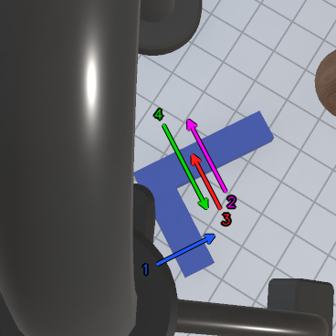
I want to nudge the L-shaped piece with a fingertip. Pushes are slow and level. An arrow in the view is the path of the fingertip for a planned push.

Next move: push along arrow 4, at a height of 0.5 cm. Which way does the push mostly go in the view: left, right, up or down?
down

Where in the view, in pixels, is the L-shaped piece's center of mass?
(195, 184)

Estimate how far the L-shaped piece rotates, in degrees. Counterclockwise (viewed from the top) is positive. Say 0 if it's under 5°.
0
